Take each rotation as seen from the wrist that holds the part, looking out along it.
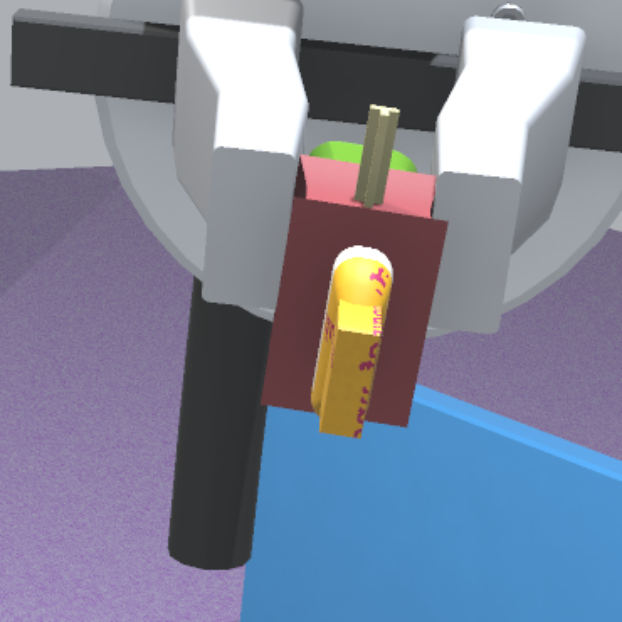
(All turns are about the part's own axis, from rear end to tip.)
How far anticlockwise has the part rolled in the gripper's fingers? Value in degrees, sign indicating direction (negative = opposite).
+3
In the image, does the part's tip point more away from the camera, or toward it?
Toward
